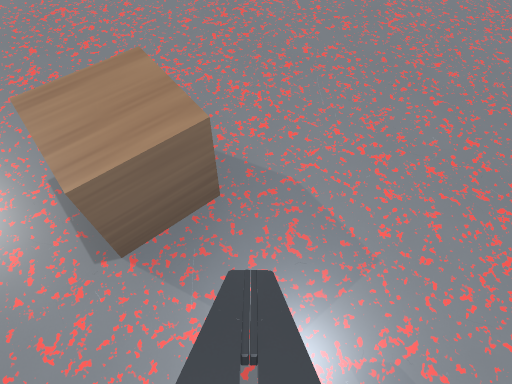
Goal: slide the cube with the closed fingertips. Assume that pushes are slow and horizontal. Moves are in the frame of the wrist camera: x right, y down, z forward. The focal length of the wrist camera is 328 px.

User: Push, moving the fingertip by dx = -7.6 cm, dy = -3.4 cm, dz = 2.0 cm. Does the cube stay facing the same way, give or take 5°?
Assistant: No.

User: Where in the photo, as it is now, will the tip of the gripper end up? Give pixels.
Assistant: (76, 183)

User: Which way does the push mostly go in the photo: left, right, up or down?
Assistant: left
